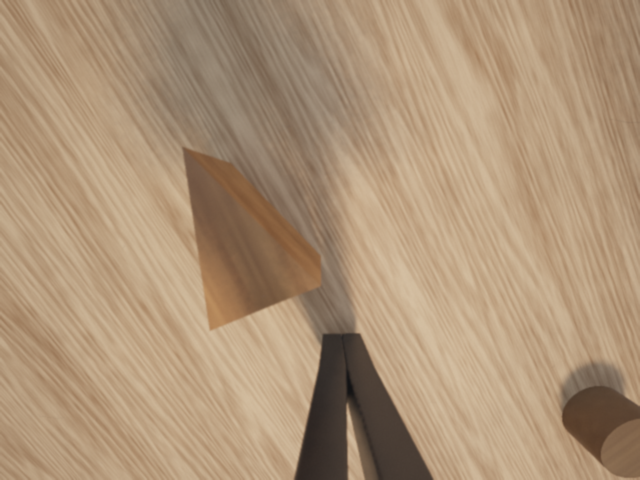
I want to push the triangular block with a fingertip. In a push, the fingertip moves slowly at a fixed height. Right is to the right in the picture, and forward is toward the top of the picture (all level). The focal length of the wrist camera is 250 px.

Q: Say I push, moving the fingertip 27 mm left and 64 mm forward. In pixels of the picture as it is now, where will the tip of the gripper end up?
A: (286, 225)

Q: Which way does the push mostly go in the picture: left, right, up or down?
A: up

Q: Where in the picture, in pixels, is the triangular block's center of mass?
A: (255, 245)

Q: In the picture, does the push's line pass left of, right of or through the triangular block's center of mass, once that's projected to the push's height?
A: Right of it

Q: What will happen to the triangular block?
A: It slides, and turns counterclockwise by about 25° (seen from above).

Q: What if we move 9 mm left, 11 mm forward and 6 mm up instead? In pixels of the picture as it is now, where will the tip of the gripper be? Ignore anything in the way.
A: (325, 335)

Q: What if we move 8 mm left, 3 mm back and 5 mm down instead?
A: (325, 347)

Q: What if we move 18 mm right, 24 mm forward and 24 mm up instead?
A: (392, 330)

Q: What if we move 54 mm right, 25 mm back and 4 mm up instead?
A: (447, 398)

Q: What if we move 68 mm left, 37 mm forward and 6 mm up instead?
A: (196, 284)
